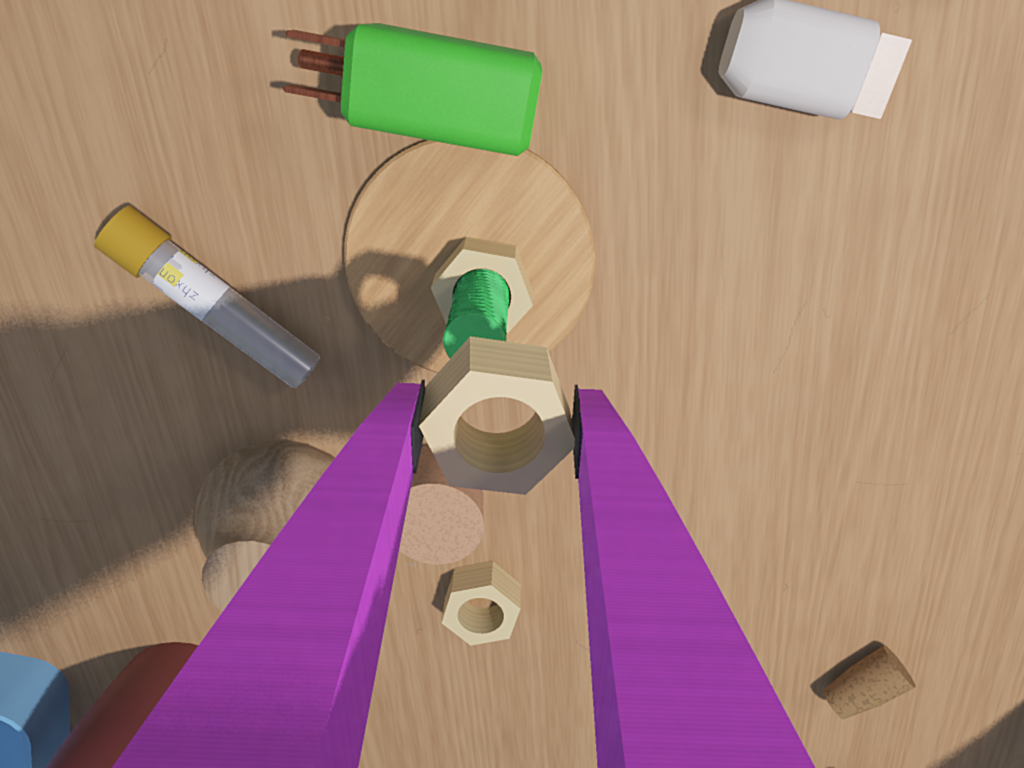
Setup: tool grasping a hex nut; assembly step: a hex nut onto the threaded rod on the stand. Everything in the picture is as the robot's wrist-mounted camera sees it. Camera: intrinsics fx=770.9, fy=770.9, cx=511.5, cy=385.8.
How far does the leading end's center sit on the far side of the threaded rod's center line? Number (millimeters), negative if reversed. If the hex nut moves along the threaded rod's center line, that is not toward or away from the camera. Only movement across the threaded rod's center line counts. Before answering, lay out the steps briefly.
Leading end at [497, 397], threaded rod at [474, 343]
Gap along the axis ≈ 37.9 mm
Pushed straight on, it lands at [502, 327]
Its miss has a component of 18.9 px closer to the camera
Scale that way ≈ 3.78 px/mm
Offset = 18.9 / 3.78 = 5.0 mm
=> -5.0

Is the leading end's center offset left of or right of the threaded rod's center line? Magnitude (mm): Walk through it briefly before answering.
Leading end at [497, 397], threaded rod at [474, 343]
Gap along the axis ≈ 37.9 mm
Pushed straight on, it lands at [502, 327]
Its miss has a component of 26.5 px right
Scale that way ≈ 4.08 px/mm
Offset = 26.5 / 4.08 = 6.5 mm
=> 6.5 mm right

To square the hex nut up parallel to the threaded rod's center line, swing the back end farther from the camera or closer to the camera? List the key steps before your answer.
If it were straight, the hex nut would be seen about 27° from end-on
It's seen about 31° from end-on
Its back end leans 31 - 27 = 4° farther from the camera, so its leading end points closer to the camera
=> closer
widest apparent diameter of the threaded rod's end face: 59 px
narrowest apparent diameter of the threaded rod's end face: 54 px
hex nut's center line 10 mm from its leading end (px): [498, 425]
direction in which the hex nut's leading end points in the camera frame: [-0.05, -0.51, 0.86]
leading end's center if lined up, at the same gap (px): [462, 415]
